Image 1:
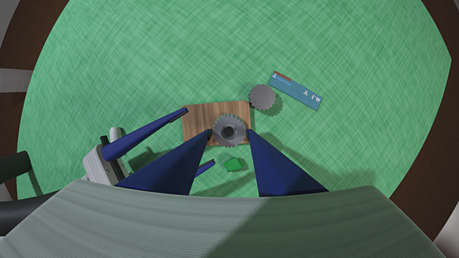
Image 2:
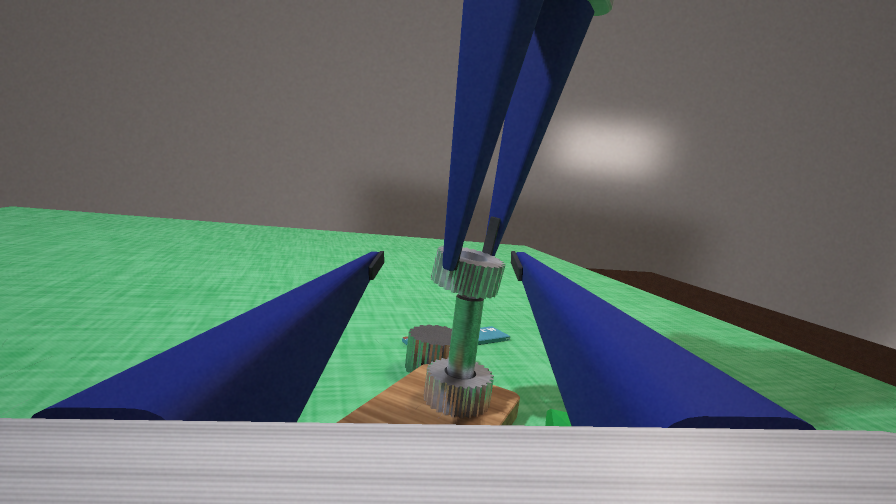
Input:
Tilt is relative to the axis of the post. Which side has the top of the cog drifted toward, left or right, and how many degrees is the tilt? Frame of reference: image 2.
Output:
Right, 7°
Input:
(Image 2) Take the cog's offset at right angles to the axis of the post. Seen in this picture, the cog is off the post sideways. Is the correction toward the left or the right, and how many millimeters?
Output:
Toward the right, 3.6 mm
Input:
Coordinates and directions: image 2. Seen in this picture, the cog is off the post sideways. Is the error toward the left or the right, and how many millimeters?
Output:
Toward the left, 3.6 mm
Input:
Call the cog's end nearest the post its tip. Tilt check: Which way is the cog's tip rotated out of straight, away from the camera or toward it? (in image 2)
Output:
The tip is rotated 3° away from the camera.
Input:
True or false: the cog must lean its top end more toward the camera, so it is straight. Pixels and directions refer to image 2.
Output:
False
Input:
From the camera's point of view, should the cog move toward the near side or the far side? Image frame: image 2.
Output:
Toward the near side.
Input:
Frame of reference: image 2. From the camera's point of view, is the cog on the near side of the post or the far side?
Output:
The far side.
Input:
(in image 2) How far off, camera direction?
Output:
3.2 mm too far from the camera.
